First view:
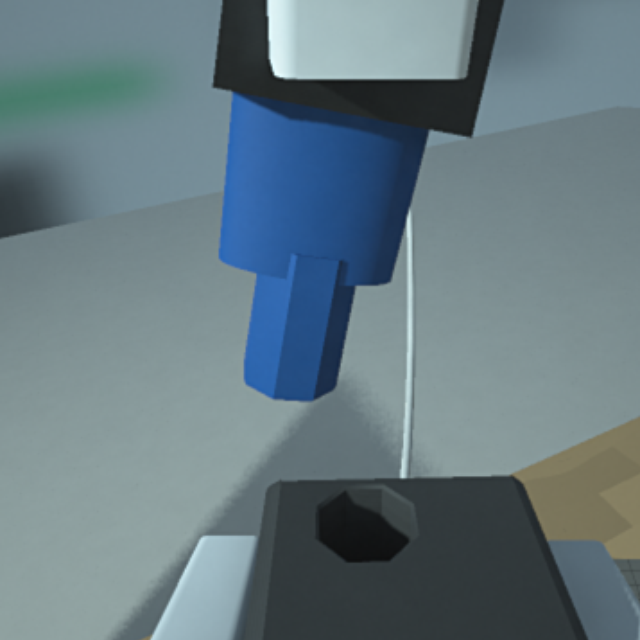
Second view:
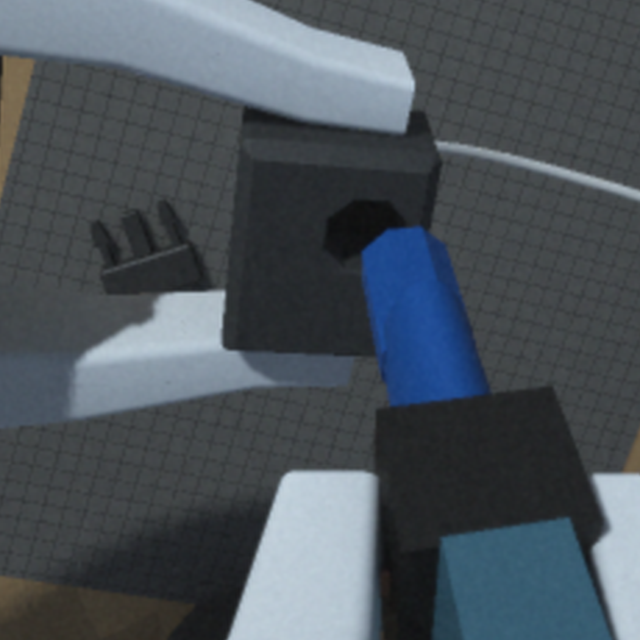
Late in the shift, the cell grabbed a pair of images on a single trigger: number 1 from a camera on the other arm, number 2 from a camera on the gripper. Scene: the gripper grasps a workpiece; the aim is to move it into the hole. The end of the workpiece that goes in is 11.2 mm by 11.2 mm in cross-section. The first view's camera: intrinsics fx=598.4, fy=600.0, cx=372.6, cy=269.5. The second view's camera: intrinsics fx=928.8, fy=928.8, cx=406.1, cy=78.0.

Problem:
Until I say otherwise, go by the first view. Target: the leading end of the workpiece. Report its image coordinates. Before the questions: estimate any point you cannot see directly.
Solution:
x=288, y=378
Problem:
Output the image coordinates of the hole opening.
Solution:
x=366, y=520
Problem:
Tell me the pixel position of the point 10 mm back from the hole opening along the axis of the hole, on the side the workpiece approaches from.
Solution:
x=367, y=460
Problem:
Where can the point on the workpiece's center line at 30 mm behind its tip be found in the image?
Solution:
x=330, y=136
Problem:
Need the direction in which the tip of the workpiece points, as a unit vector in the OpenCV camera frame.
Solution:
[-0.19, 0.94, 0.27]
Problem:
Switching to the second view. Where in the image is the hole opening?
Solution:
x=367, y=237
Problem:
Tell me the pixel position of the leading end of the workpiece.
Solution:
x=402, y=258
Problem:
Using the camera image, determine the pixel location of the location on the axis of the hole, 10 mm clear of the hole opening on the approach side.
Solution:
x=372, y=273
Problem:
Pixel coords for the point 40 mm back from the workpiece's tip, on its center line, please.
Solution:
x=473, y=540
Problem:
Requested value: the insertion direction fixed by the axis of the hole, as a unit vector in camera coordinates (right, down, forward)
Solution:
[-0.12, -0.37, 0.92]
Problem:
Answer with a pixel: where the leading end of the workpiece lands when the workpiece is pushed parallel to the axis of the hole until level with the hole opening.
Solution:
x=387, y=182
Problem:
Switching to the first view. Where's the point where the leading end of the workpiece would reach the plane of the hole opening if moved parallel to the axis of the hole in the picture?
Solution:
x=293, y=512
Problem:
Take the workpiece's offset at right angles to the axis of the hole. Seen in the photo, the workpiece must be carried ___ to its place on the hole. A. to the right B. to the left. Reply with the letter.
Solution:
A
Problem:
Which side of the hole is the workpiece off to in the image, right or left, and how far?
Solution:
Left, 10 mm
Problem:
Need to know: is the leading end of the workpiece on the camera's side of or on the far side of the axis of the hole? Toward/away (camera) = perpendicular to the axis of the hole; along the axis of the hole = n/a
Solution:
Far side
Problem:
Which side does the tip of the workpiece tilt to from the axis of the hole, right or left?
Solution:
Left
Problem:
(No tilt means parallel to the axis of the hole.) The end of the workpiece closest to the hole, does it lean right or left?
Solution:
It leans left.
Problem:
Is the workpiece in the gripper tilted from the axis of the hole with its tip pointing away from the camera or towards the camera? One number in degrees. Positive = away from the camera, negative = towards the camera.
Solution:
-5
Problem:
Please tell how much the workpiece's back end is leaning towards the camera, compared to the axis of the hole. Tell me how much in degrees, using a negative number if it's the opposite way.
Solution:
-5
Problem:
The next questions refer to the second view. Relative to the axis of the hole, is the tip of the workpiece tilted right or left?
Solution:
Left
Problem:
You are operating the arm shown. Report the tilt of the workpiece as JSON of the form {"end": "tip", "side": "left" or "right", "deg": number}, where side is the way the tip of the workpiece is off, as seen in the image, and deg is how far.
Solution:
{"end": "tip", "side": "left", "deg": 2}
